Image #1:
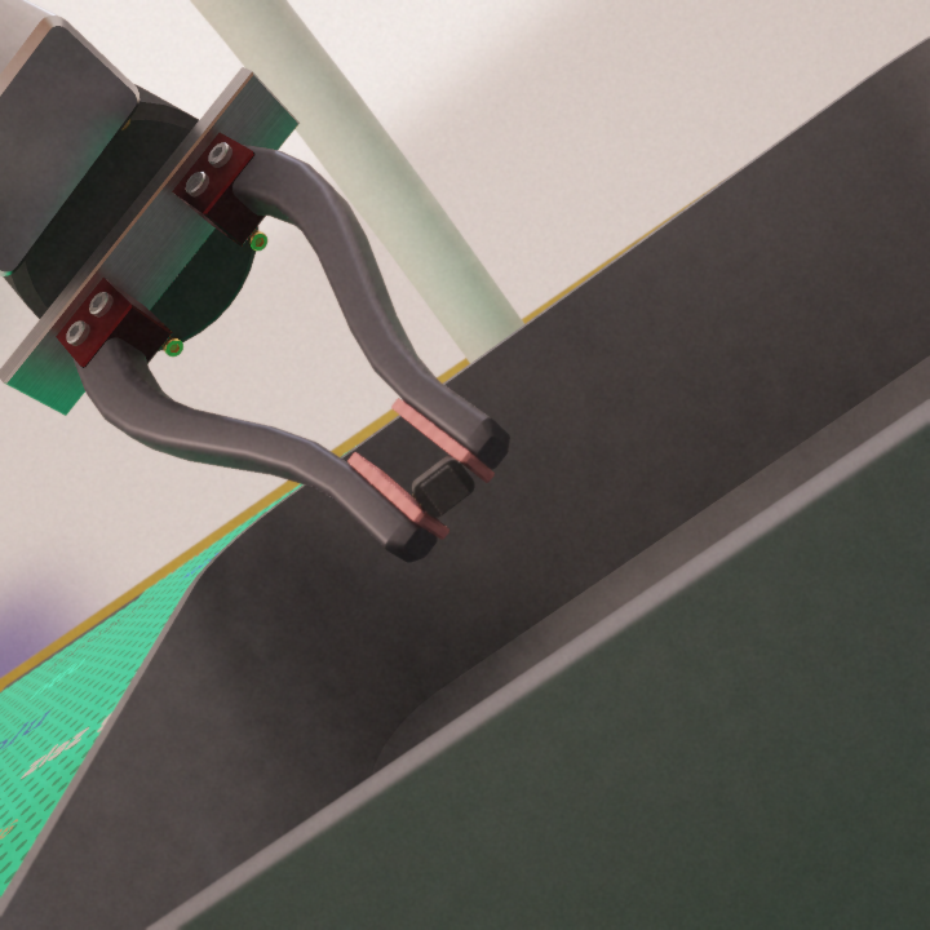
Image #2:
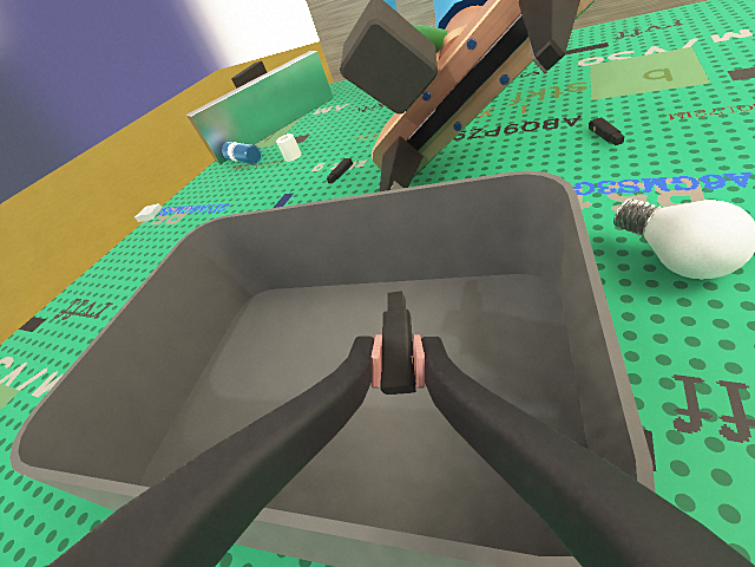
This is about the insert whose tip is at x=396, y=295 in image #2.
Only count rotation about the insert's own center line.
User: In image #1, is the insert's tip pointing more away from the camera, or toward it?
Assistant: toward
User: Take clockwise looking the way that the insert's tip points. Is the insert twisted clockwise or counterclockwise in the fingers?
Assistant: counterclockwise
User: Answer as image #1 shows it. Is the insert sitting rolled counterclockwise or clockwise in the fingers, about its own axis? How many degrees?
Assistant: 14 deg clockwise
